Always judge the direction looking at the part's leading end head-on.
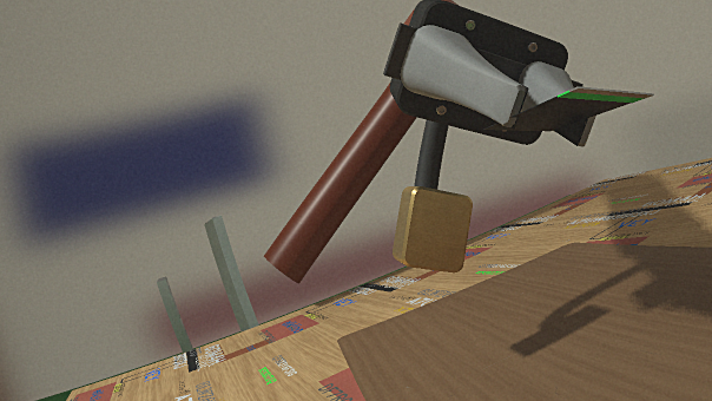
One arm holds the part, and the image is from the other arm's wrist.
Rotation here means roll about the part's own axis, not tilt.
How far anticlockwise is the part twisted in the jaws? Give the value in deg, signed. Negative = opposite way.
13
